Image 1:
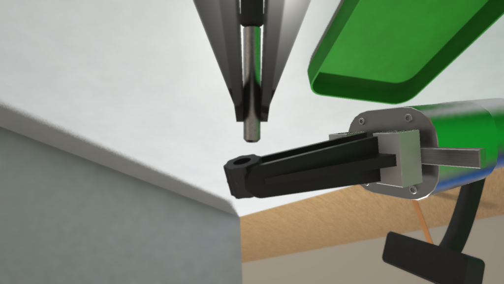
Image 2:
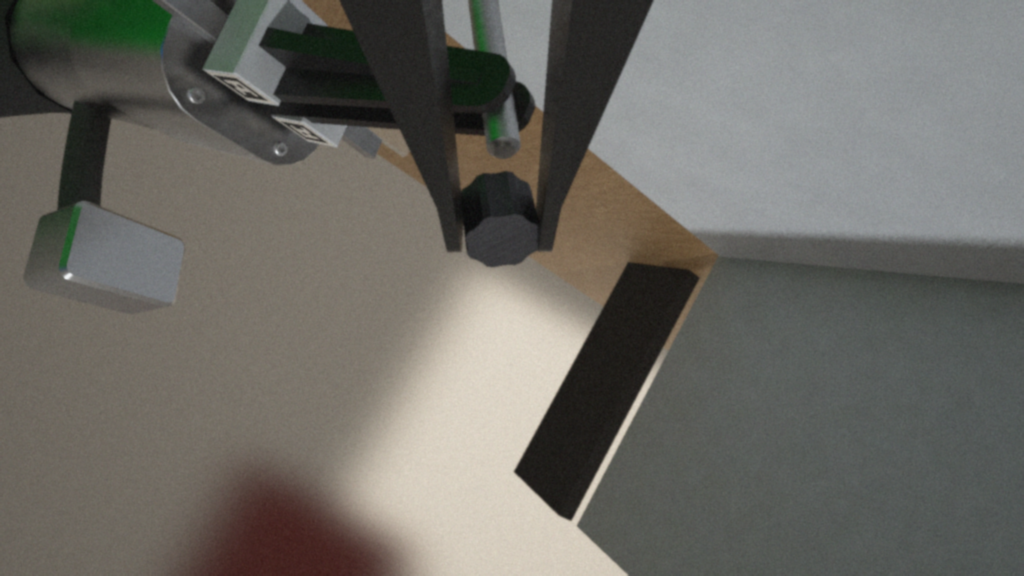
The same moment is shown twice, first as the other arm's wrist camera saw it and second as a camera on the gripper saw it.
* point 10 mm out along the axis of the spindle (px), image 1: [252, 162]
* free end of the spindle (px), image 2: [504, 152]
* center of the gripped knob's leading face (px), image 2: [495, 198]
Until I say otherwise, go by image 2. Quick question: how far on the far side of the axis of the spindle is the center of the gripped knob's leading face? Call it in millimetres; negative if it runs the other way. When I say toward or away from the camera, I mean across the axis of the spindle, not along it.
6.7
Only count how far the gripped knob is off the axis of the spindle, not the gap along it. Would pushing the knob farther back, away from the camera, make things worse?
Yes
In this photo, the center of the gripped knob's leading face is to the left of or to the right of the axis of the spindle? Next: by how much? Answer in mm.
left, 3.7 mm
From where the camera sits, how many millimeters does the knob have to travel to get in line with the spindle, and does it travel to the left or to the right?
3.7 mm, to the right
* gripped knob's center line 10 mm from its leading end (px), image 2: [500, 226]
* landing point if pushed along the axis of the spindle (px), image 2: [491, 170]
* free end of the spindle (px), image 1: [252, 142]
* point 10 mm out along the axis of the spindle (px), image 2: [509, 187]
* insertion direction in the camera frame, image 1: [0.00, -0.99, -0.13]
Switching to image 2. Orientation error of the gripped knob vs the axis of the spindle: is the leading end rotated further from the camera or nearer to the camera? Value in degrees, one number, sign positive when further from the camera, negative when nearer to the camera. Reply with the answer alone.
15.4
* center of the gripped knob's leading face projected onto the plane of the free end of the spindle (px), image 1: [241, 143]
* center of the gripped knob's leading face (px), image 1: [242, 161]
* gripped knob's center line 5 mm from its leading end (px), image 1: [244, 170]
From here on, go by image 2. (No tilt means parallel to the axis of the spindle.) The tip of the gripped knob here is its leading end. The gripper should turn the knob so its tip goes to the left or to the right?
So the tip goes to the right.
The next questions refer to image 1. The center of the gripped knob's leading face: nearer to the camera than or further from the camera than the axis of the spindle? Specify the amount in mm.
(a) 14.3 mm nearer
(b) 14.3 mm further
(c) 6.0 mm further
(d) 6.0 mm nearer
d
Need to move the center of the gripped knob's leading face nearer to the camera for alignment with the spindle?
no
